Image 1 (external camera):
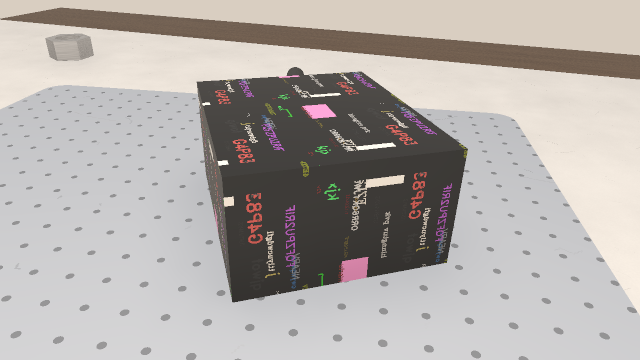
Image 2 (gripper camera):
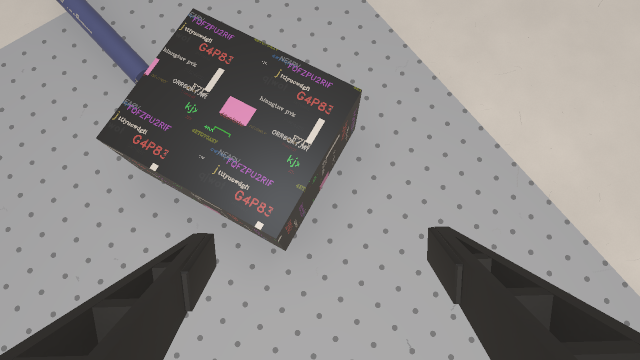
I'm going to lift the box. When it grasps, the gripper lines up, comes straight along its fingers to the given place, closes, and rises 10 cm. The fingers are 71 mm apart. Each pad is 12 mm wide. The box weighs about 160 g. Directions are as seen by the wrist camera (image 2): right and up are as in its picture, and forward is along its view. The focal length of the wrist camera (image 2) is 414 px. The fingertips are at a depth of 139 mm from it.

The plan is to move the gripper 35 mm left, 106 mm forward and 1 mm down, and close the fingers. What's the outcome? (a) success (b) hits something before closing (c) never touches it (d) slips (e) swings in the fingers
d

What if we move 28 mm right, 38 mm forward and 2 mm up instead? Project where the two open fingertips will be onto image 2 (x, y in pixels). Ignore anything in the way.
(302, 229) and (469, 225)
